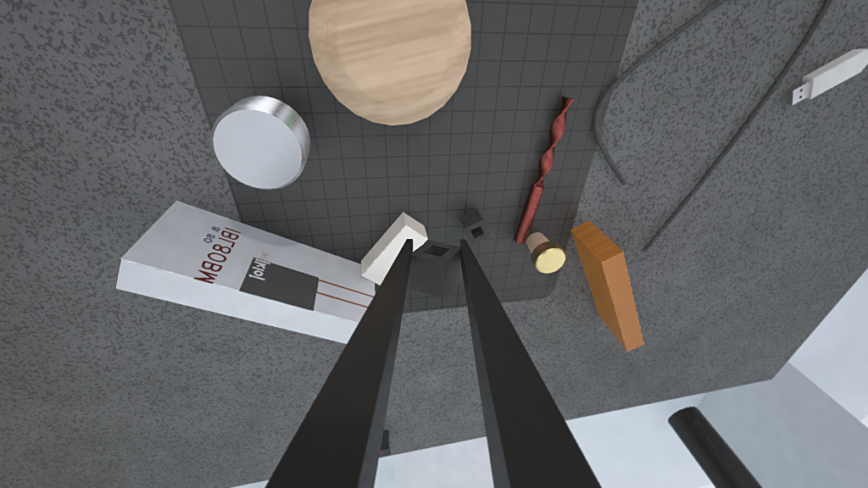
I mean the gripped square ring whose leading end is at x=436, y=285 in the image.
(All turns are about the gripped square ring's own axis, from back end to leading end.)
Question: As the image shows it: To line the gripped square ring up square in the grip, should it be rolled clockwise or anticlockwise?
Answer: anticlockwise
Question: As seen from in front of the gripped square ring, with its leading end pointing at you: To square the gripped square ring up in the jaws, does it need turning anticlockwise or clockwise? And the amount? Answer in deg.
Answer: clockwise, 28.6°
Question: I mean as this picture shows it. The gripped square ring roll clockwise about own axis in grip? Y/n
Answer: yes
